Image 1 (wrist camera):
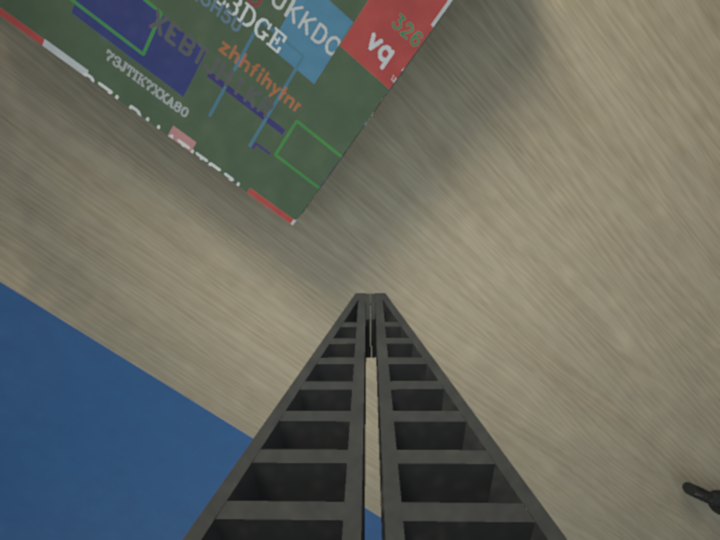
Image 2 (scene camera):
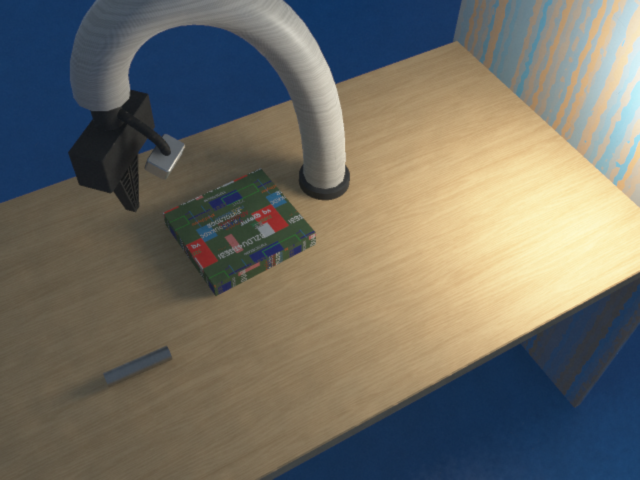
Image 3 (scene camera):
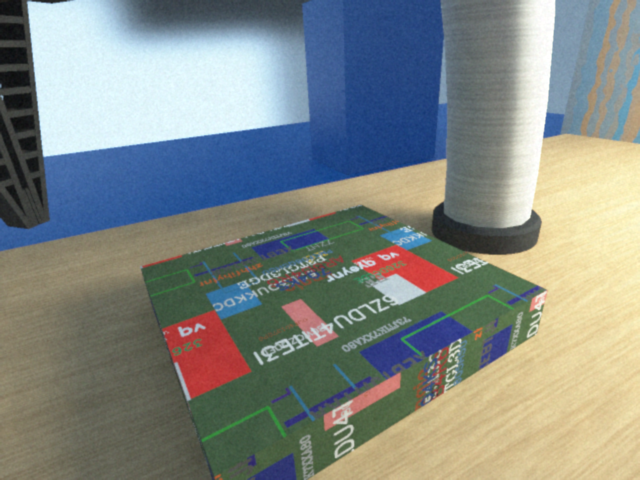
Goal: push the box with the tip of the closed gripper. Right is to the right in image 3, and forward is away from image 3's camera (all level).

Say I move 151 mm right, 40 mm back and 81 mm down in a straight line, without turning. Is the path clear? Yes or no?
No
